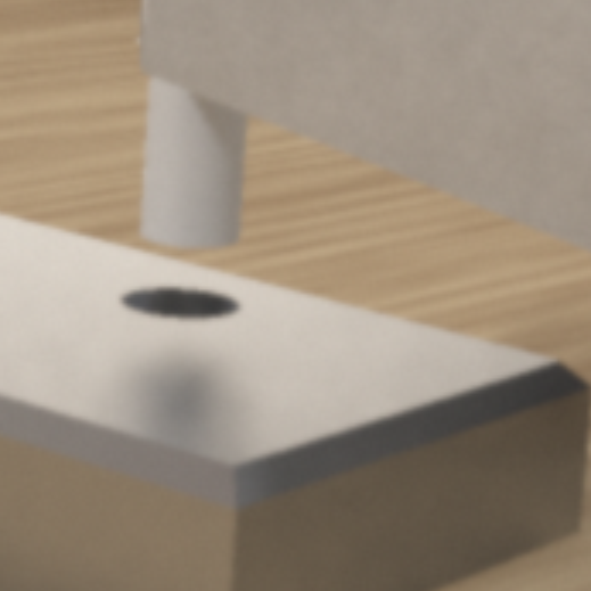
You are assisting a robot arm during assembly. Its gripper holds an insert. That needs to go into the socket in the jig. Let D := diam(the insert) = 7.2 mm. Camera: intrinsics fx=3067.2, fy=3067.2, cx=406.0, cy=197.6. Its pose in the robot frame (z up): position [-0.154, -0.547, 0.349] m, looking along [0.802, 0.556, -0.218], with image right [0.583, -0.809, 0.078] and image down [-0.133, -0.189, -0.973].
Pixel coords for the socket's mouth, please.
(180, 303)
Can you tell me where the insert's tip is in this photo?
(190, 236)
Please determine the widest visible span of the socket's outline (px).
121 px
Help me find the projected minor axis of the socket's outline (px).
31 px
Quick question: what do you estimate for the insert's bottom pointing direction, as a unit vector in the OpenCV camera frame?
[-0.08, 0.97, 0.22]
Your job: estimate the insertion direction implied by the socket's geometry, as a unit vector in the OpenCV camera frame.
[-0.08, 0.97, 0.22]
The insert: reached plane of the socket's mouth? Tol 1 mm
no
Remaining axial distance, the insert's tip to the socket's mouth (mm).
5 mm
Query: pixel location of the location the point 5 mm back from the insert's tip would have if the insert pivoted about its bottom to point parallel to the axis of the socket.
(194, 168)
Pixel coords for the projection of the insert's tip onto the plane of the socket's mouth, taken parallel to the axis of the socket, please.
(186, 301)
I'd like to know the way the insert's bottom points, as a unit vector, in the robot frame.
[0.00, 0.00, -1.00]
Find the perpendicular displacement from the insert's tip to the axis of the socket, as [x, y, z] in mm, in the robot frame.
[-0.7, -0.1, 0.0]
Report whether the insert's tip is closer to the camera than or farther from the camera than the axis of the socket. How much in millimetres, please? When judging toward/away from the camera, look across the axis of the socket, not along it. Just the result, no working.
farther, 1 mm
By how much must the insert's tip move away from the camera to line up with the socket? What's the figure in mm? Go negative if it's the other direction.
-1
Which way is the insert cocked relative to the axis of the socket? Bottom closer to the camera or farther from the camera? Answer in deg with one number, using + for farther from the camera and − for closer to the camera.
-0.1
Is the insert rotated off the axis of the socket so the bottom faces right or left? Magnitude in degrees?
right, 0.1°
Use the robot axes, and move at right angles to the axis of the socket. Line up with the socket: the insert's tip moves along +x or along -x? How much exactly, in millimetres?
-x, 1 mm
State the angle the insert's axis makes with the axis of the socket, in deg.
0.2°
